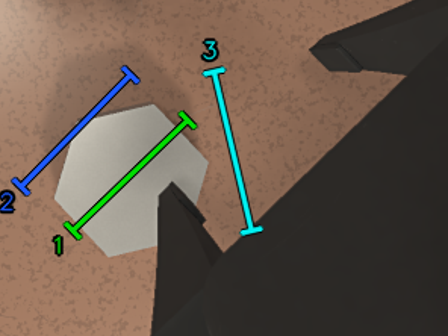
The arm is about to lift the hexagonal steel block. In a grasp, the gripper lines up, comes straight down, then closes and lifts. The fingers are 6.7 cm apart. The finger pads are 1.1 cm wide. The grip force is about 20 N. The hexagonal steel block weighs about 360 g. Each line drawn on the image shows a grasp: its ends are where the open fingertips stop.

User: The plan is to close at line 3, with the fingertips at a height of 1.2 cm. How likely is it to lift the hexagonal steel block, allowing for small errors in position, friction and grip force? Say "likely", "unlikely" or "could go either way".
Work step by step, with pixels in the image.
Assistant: Open fingertips: [214, 71] and [251, 230]
Way in: clear.
Between the pads: nothing. They close 0.6 cm to the side of it.
Answer: unlikely
